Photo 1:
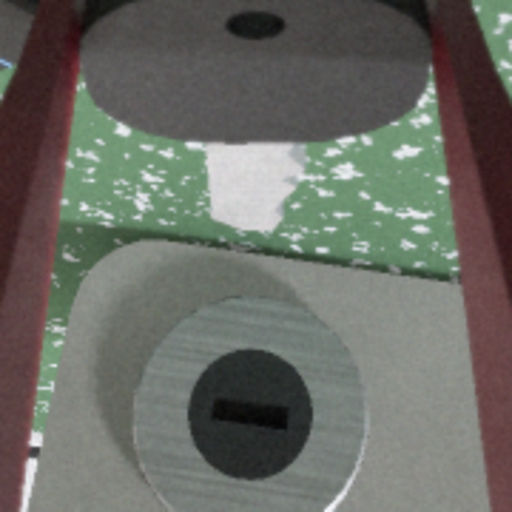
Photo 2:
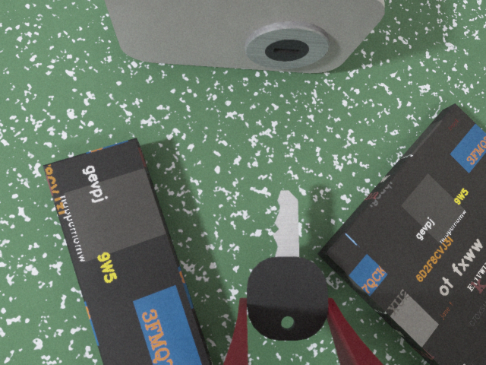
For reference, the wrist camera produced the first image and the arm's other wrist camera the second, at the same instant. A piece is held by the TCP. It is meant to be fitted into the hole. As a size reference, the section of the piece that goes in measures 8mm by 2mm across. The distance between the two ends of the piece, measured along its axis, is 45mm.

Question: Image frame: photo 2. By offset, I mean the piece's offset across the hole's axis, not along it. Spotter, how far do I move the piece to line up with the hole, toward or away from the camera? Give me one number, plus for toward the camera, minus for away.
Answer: +6.0 mm
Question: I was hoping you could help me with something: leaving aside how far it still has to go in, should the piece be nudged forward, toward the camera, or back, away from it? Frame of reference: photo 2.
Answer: forward
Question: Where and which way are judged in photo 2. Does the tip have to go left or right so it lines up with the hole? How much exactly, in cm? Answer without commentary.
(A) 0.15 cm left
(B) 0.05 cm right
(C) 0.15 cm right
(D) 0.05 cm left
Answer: C
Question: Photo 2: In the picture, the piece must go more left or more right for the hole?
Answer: More right
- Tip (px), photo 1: (258, 219)
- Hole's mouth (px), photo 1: (250, 412)
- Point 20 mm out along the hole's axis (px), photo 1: (249, 364)
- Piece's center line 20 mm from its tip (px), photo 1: (257, 127)
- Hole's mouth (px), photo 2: (286, 50)
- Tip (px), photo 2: (284, 190)
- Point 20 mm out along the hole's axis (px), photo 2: (288, 111)
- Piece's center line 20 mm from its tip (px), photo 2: (285, 255)
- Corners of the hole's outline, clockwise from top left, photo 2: (274, 47), (301, 49), (298, 53), (272, 51)
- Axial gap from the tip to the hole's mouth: 4.39 cm
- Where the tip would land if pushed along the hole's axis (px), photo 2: (282, 60)
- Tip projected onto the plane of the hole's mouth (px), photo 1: (257, 356)
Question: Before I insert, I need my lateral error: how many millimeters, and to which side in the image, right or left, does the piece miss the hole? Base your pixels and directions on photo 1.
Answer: 0.8 mm, right
